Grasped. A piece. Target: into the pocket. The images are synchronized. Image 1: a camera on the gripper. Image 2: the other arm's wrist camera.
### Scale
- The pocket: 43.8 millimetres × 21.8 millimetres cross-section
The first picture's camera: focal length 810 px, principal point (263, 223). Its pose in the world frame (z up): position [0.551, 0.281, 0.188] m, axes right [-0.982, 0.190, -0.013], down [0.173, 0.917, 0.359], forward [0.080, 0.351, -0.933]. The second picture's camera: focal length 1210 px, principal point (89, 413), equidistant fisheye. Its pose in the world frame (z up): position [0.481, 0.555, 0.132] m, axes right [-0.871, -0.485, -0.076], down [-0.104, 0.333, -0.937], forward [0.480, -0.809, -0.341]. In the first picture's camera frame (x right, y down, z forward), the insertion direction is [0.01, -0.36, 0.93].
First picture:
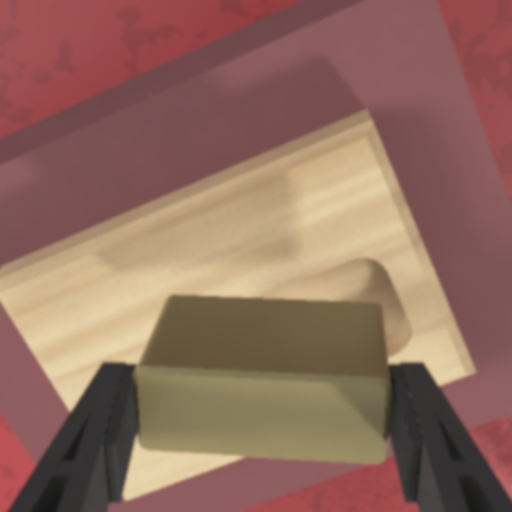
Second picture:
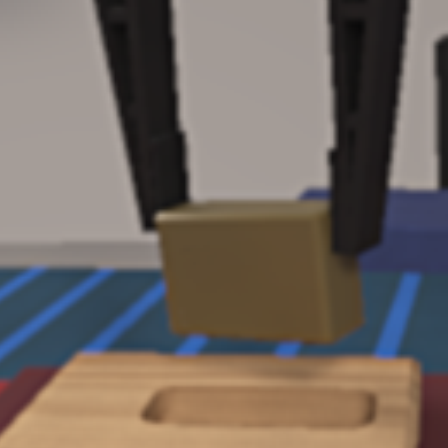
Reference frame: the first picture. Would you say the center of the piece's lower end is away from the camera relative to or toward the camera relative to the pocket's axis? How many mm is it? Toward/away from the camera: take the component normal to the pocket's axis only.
8.2 mm toward

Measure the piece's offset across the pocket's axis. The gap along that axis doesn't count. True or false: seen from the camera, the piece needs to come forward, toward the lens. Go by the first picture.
False

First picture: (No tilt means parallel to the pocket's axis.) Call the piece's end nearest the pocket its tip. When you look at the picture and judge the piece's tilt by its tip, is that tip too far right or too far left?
The tip is too far right.

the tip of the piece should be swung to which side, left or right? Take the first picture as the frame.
left

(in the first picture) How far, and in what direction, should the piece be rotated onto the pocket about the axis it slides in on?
24 degrees counterclockwise

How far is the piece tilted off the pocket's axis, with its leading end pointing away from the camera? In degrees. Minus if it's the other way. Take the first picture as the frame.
-1
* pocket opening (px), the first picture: (290, 340)
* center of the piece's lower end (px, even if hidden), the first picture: (273, 334)
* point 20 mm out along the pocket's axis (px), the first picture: (293, 400)
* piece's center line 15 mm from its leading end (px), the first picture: (265, 383)
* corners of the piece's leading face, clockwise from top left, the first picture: (169, 295), (379, 304), (375, 372), (173, 363)
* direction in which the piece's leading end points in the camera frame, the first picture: [0.09, -0.37, 0.92]
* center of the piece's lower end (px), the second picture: (266, 330)
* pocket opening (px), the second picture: (260, 406)
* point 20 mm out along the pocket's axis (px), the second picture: (256, 303)
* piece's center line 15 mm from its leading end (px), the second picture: (257, 253)
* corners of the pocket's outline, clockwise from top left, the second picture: (160, 384), (379, 389), (372, 429), (134, 423)
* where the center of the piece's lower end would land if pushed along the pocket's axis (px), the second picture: (268, 390)
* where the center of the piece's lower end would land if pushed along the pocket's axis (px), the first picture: (273, 302)
